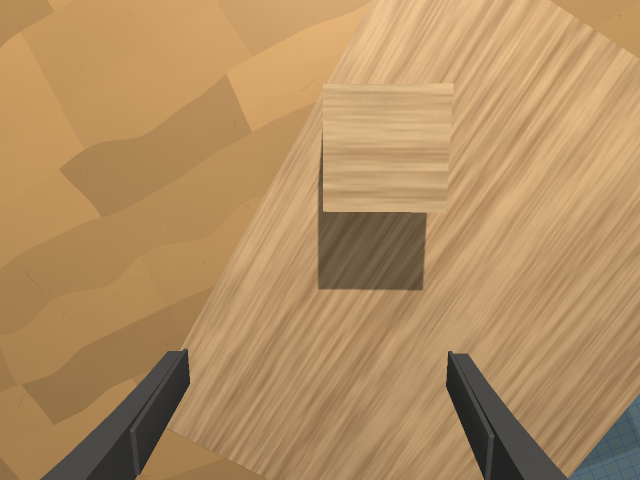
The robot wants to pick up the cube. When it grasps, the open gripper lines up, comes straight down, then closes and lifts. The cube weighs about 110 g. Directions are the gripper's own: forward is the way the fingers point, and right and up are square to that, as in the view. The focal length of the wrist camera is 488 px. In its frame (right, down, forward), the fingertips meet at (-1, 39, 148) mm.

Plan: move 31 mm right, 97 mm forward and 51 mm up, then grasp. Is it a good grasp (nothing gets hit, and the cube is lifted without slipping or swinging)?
Yes

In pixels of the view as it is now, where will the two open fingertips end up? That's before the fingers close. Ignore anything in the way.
(306, 167) and (473, 166)

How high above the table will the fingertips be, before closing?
54 mm
